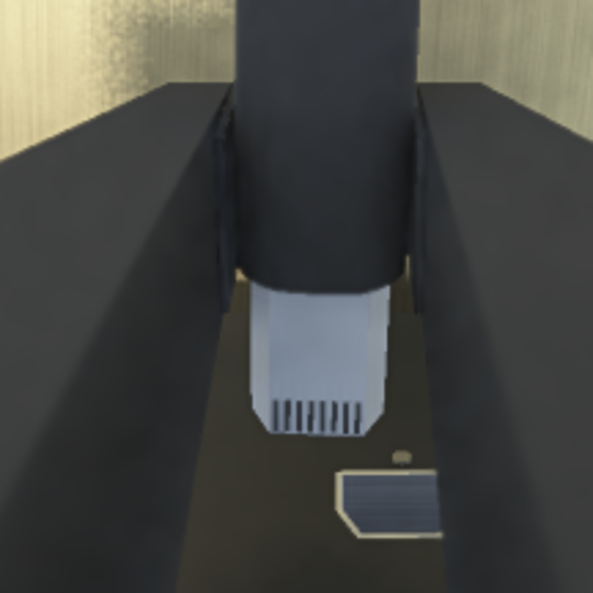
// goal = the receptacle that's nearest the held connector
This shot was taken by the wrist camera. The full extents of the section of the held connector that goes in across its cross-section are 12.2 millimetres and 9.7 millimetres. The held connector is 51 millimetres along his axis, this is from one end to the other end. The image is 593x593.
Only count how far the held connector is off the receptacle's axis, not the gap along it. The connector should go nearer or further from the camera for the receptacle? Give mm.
Further, 1.5 mm.

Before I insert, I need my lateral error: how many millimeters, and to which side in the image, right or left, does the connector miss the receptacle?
8.5 mm, left

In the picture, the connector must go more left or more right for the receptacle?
More right

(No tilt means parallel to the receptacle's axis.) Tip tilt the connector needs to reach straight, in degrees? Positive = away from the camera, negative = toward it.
-2°

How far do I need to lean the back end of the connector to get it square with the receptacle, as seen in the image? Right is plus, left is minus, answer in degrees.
-2°
